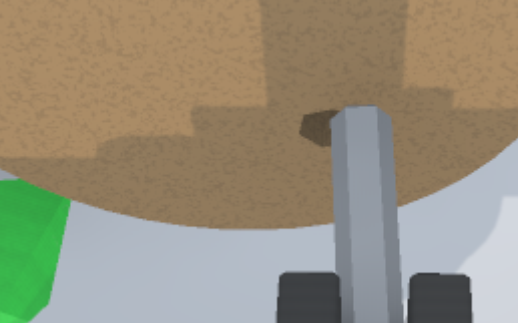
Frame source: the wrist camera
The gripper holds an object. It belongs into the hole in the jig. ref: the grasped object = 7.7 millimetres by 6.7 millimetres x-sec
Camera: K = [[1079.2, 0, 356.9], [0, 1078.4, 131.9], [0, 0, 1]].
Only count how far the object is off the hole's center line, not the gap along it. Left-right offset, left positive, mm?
-4 mm

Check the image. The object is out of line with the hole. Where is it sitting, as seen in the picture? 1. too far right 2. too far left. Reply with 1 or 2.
1

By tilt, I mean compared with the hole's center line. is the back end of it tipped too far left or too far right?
right

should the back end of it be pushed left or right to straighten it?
left

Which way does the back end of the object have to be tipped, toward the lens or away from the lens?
Toward the lens

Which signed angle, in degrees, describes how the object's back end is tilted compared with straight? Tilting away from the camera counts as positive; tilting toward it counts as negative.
+12.4°

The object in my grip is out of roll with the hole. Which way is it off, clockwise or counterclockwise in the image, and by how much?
Clockwise, by 17.9°.

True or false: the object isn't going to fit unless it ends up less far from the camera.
False

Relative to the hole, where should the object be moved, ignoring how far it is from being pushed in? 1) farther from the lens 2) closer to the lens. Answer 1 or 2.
1

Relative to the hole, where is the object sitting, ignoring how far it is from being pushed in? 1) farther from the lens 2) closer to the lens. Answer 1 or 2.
2
